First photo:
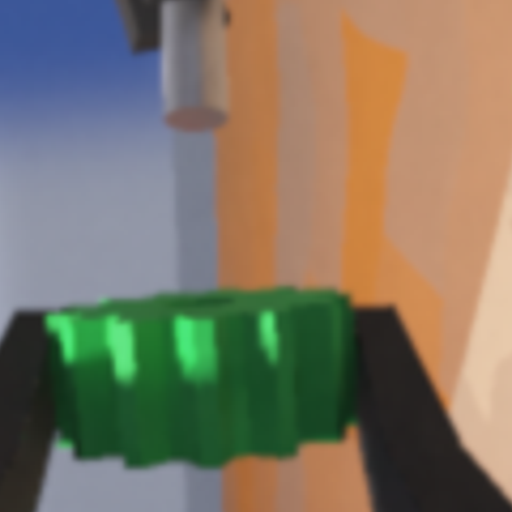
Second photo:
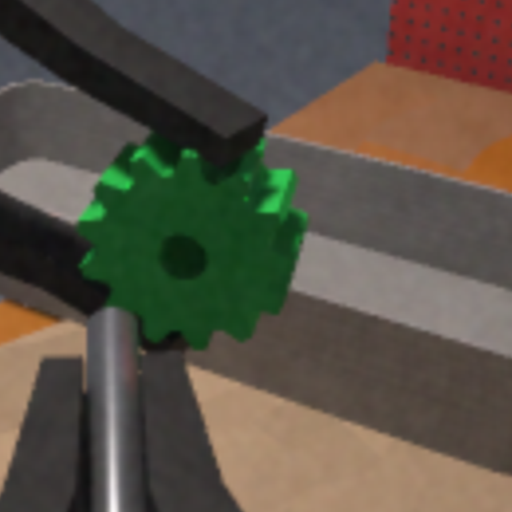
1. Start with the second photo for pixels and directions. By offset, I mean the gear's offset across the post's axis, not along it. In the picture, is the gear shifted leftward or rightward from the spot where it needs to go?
It's shifted rightward.
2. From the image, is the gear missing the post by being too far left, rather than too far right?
No
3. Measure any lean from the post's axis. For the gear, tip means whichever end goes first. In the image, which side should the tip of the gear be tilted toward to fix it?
Right
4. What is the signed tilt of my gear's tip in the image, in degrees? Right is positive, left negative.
-18°
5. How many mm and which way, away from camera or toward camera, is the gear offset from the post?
2 mm away from the camera.
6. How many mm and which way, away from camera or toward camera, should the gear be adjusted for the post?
2 mm toward the camera.
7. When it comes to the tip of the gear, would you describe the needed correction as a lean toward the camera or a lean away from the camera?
Away
